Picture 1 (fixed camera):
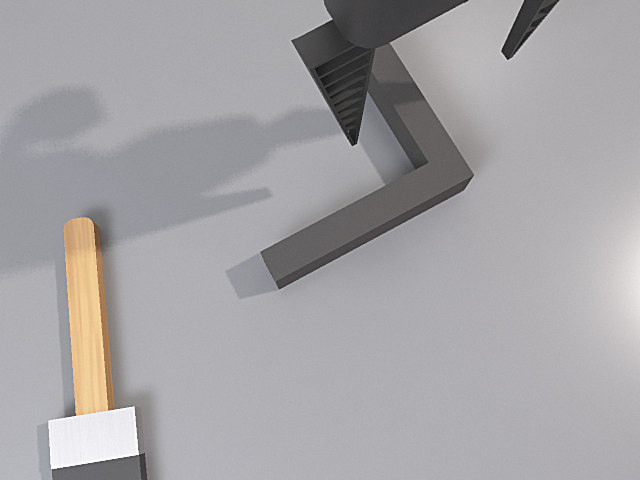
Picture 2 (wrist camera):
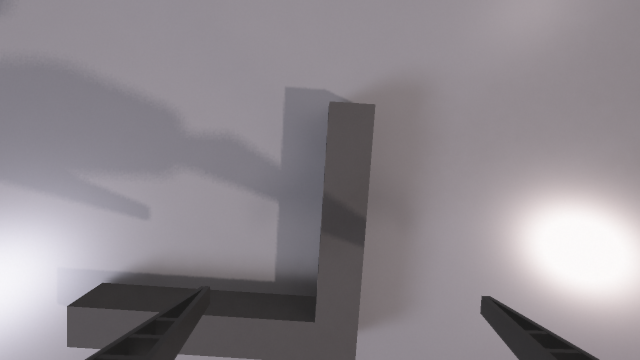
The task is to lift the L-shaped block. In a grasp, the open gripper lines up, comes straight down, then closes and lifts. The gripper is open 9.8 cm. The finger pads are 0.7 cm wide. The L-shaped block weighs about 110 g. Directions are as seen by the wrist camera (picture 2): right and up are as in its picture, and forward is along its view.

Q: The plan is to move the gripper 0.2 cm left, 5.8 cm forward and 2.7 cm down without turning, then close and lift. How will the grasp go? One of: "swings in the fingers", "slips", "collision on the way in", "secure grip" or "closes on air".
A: collision on the way in

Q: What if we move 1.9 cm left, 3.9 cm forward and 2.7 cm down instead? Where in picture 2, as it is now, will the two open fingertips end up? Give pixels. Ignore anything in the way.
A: (193, 329) and (405, 336)

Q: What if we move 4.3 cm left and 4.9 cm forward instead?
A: (150, 265) and (351, 272)

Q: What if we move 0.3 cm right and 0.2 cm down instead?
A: (217, 301) and (488, 310)

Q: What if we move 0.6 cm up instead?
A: (209, 277) and (480, 287)
